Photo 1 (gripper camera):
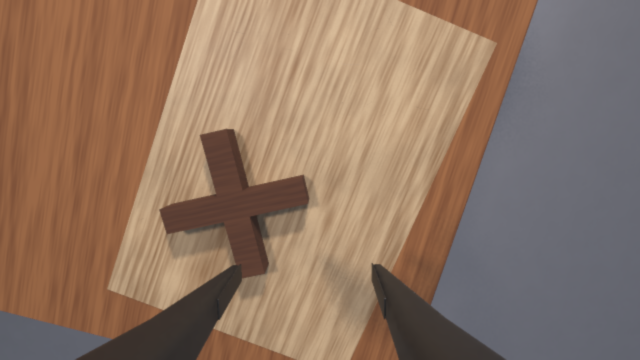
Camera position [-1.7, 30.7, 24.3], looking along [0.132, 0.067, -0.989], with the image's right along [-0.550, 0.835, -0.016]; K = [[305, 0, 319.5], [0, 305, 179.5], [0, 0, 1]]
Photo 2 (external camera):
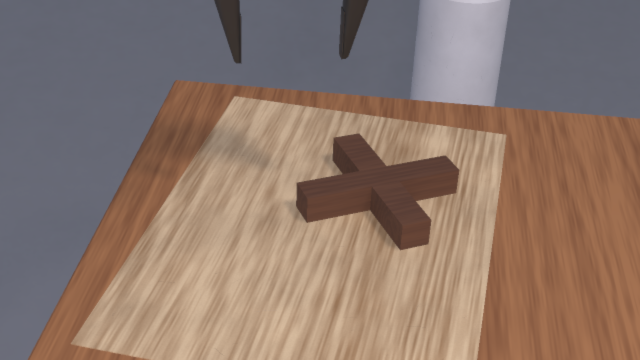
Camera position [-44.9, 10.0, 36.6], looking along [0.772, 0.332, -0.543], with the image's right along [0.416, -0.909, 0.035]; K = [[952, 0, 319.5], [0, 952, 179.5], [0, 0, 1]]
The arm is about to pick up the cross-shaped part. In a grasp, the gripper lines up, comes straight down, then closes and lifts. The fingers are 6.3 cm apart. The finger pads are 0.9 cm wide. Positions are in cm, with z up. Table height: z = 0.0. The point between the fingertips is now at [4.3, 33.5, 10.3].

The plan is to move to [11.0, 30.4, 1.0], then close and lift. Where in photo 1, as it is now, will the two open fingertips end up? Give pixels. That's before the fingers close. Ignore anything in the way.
[198, 265] and [275, 264]

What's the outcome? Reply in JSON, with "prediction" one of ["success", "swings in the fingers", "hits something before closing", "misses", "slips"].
{"prediction": "success"}

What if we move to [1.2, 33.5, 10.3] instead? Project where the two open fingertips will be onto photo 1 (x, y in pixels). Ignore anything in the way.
[275, 220] and [409, 219]

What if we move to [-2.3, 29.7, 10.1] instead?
[246, 113] and [384, 110]

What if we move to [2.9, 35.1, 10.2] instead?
[283, 265] and [412, 264]

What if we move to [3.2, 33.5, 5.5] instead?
[271, 224] and [370, 223]
